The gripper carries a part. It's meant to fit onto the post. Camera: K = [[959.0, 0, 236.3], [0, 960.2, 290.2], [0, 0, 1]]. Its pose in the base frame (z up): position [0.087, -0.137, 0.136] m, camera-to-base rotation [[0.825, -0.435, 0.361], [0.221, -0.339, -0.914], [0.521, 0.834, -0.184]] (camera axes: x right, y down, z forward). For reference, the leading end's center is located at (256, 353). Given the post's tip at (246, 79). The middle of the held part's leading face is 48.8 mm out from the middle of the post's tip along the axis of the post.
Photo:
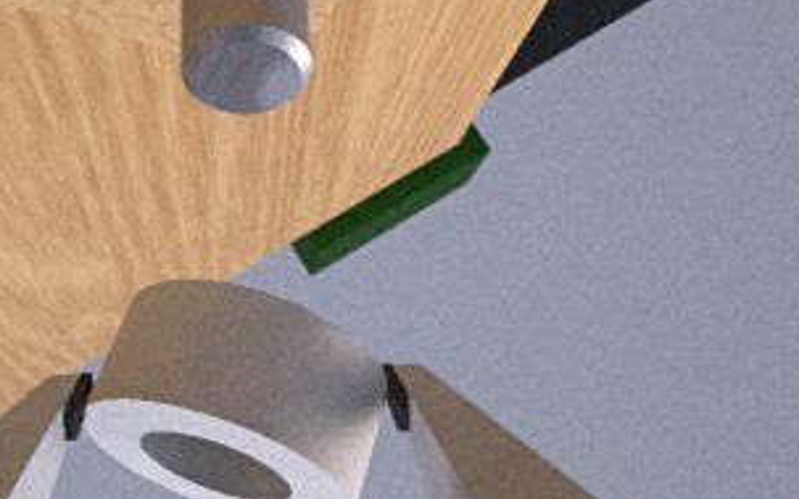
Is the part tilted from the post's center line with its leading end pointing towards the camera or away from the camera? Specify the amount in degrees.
away, 2 degrees
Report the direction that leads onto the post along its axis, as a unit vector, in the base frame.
[0.53, -0.13, -0.84]
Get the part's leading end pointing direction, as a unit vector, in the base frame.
[0.79, -0.06, -0.61]
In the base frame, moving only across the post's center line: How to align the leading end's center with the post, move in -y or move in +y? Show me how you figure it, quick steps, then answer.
Move right ≈ -0.1 mm, along [0.83, 0.25, 0.49]
Move away from the camera ≈ -8.3 mm, along [0.15, -0.96, 0.24]
y: -0.1 × 0.25 + -8.3 × -0.96 = 7.9 mm
=> +y
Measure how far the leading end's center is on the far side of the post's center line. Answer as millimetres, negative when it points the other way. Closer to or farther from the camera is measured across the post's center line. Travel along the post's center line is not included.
+8.3
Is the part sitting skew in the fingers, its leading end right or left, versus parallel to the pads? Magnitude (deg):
right, 20 degrees
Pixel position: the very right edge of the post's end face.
(301, 77)
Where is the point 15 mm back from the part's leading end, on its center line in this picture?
(225, 438)
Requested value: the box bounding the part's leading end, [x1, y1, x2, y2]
[130, 277, 388, 417]
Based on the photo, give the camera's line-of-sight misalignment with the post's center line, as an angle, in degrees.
50 degrees
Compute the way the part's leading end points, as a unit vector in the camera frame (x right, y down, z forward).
[0.32, -0.83, 0.45]
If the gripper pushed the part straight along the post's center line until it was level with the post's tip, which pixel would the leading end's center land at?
(248, 109)
